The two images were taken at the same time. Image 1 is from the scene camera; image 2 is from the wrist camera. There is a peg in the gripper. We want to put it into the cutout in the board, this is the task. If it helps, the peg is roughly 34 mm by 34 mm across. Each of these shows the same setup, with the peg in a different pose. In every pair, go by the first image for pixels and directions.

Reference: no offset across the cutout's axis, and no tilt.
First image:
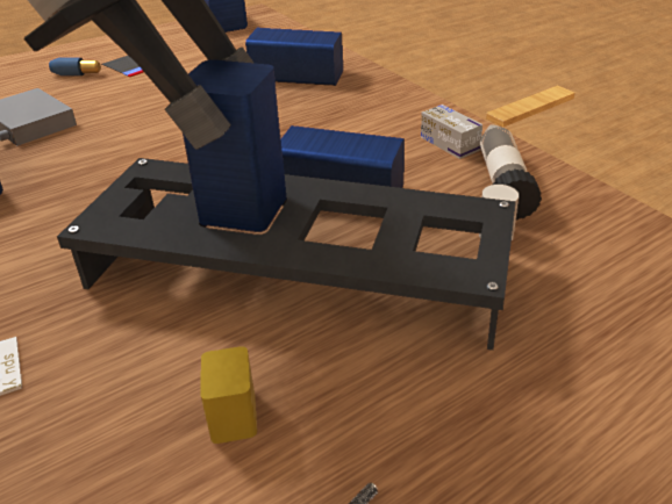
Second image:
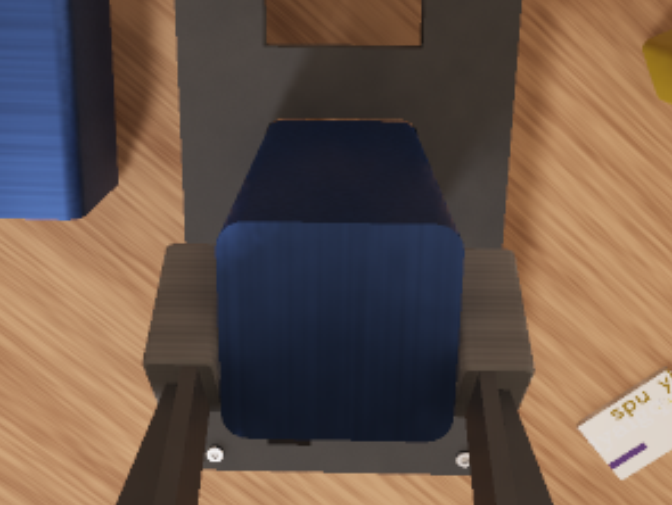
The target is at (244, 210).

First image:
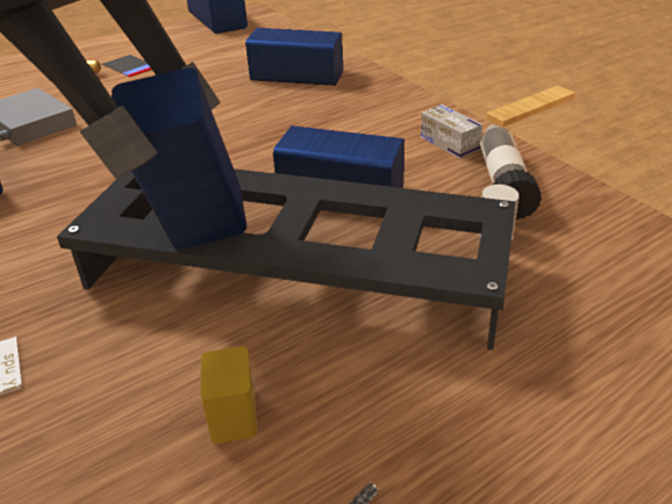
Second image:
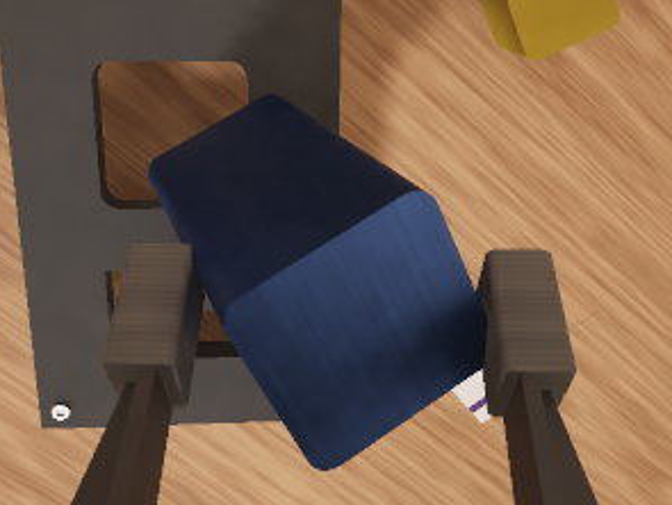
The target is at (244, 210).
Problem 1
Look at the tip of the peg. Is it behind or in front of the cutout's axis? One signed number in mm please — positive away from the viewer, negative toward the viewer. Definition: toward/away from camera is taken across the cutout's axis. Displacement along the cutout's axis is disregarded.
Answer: -10
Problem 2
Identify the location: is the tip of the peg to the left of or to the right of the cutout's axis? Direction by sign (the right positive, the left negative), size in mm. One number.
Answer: -17
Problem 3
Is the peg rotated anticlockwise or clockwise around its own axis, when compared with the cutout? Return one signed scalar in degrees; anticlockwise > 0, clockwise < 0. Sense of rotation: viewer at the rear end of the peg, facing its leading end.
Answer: 27
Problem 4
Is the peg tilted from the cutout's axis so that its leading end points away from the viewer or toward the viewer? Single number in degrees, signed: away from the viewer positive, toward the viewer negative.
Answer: 14
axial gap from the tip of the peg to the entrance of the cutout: 8 mm

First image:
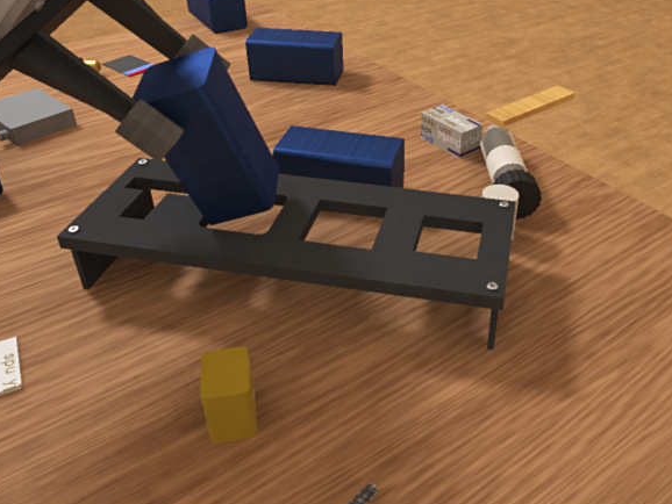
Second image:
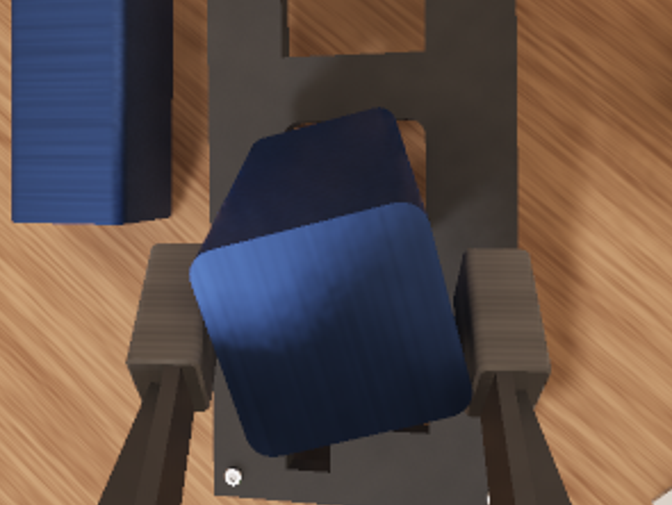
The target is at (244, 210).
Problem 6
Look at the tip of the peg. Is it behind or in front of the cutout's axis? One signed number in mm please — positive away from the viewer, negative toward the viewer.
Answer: 2
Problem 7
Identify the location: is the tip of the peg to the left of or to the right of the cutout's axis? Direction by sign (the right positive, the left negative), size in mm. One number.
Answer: 1
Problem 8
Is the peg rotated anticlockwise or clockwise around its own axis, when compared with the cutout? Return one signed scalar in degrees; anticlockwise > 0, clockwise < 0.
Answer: 13
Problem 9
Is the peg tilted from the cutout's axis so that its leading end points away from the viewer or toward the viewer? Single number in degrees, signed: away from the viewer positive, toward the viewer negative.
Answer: 3
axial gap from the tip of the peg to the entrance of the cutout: 8 mm

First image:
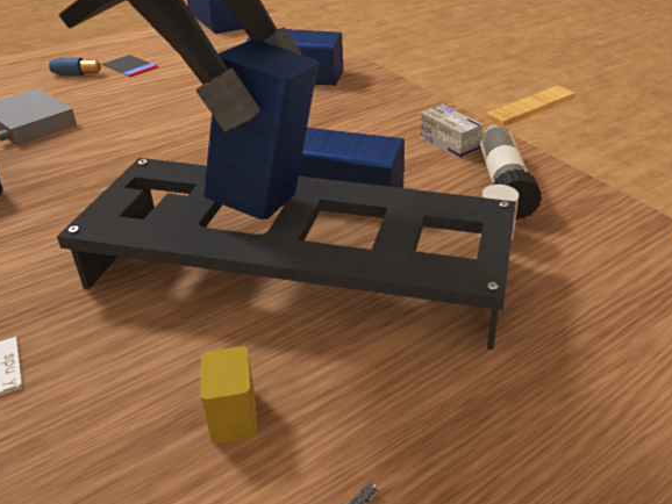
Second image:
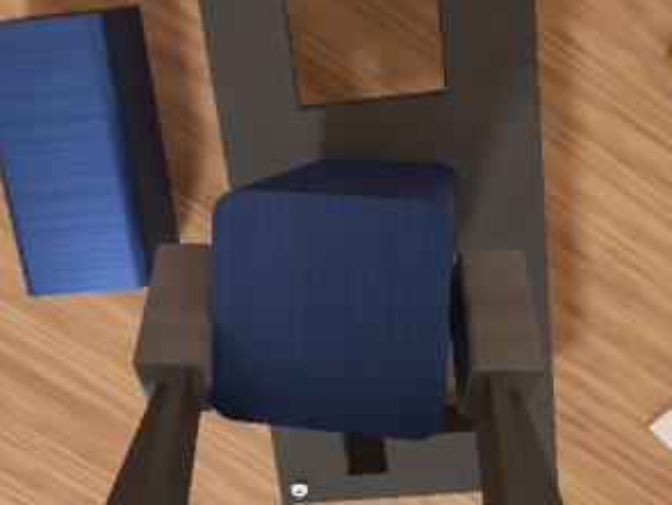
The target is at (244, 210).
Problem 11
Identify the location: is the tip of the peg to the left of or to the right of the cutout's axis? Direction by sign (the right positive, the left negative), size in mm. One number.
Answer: 4
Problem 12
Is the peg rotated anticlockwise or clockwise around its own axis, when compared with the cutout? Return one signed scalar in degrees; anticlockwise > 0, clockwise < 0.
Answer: -8
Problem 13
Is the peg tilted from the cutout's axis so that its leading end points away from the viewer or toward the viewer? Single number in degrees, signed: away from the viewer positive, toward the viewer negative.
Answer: 0
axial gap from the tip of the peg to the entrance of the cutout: 9 mm
